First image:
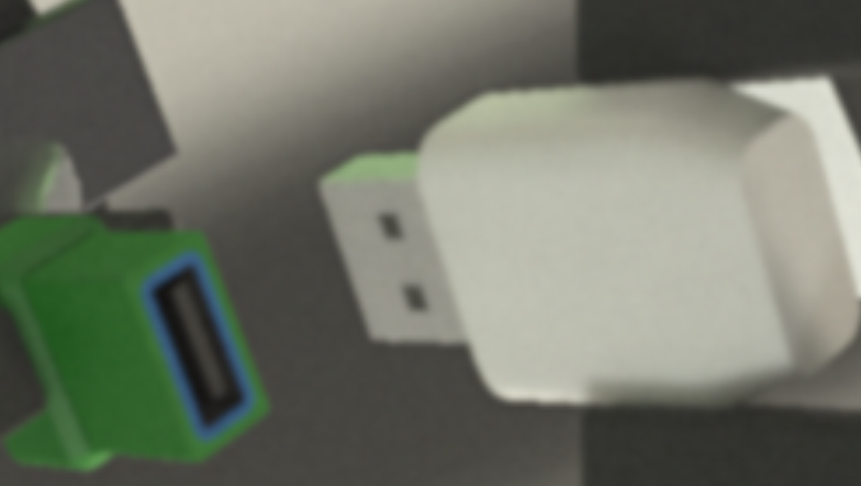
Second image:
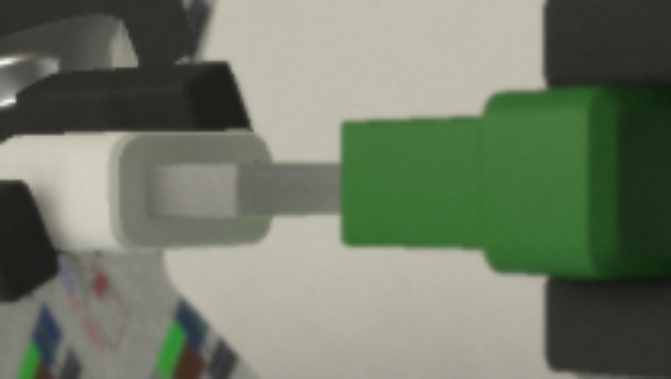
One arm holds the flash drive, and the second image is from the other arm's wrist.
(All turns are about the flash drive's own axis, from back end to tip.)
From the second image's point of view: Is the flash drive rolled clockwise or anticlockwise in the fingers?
clockwise
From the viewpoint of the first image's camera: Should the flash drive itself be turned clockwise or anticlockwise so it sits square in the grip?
clockwise
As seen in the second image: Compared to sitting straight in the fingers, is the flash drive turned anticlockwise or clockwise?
clockwise
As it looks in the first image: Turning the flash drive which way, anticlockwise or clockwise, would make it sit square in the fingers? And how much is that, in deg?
clockwise, 25°
